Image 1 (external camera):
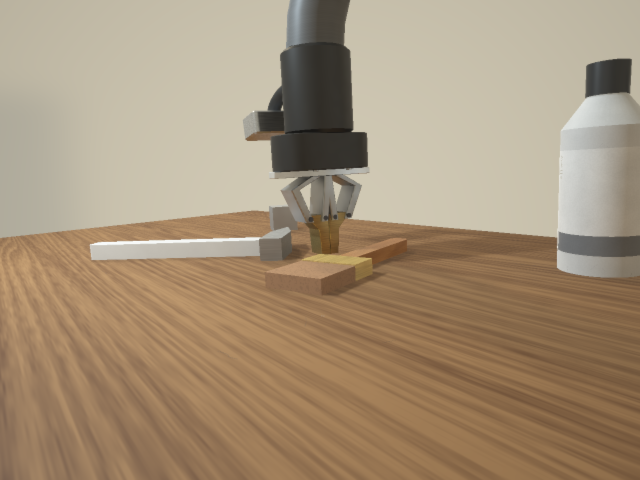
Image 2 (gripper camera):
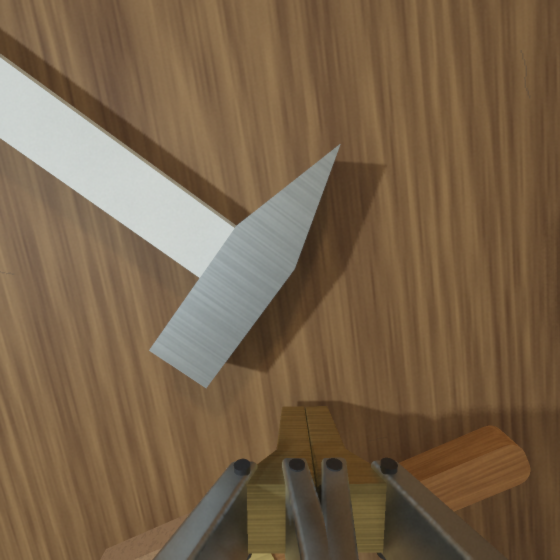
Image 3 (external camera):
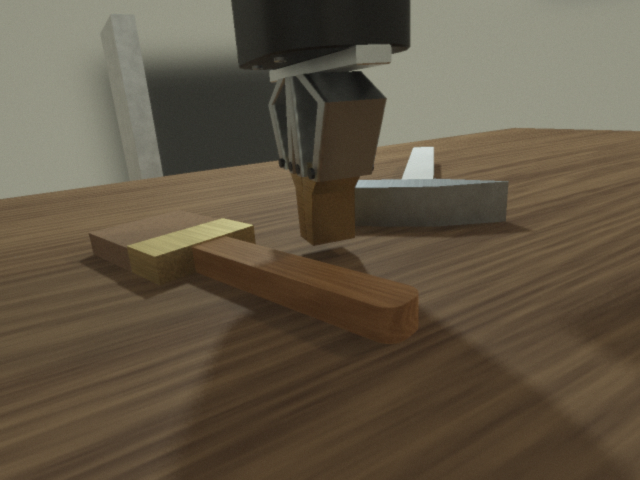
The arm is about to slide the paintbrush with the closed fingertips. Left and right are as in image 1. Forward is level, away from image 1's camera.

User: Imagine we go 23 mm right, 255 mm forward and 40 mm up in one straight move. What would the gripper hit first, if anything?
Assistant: Nothing
